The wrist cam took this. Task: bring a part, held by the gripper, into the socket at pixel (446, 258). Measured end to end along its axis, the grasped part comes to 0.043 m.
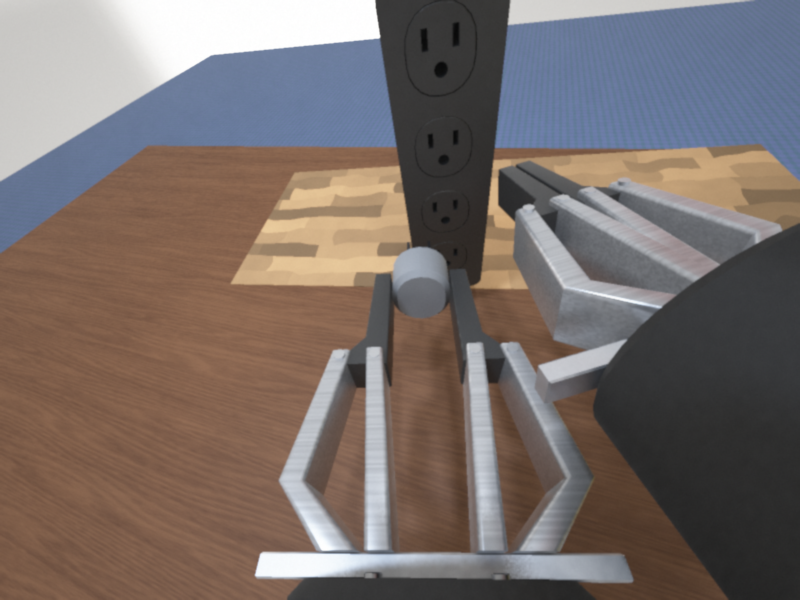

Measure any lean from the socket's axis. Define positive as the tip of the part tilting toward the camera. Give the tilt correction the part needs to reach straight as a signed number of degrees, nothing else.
9
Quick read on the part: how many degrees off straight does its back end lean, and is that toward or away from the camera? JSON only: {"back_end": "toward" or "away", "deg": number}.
{"back_end": "toward", "deg": 9}
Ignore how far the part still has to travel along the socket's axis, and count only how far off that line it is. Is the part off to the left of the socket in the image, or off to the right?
It's off to the left.
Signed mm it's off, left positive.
18 mm
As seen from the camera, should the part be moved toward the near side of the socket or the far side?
far
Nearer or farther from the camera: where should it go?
farther
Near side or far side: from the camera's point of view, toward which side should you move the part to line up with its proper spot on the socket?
Far side
